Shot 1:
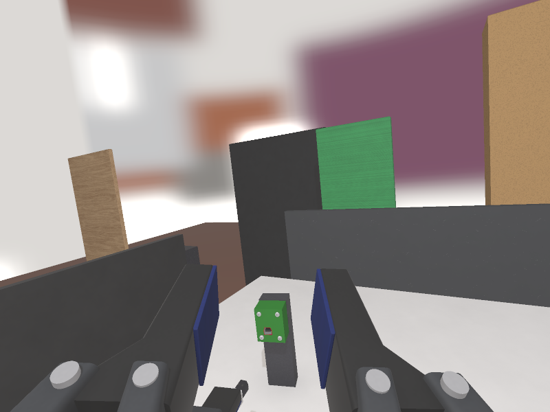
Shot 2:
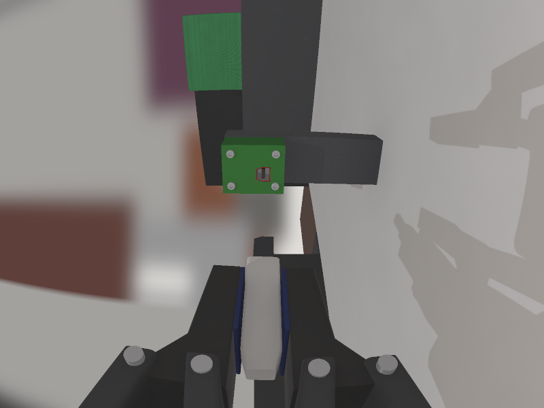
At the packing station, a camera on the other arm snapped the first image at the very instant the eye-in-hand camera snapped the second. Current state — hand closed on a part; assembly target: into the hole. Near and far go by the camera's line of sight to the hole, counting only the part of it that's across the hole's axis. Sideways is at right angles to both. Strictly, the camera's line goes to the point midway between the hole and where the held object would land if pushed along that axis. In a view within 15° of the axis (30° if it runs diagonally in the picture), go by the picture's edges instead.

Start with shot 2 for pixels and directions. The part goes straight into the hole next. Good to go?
No. Swing the part's rear end 8 degrees to the near side, pivoting on its tip. Shift the part 0.6 mm left and 0.5 mm to the far side. Then slide it straight in.
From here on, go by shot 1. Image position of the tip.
(244, 384)
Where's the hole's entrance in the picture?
(267, 331)
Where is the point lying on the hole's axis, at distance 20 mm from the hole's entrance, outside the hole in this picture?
(262, 341)
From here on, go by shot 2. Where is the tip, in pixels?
(263, 243)
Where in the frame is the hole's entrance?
(263, 174)
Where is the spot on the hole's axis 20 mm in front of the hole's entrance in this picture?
(263, 186)
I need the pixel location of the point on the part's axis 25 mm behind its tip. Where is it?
(262, 294)
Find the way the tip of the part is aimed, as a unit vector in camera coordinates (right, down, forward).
[0.00, -0.56, 0.83]
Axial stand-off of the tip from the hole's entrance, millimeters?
78.7 mm
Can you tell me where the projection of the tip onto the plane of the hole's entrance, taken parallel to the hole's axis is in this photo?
(264, 173)
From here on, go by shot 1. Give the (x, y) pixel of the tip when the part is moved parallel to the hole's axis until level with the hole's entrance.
(268, 331)
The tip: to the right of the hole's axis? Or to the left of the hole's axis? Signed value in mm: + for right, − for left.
0.8
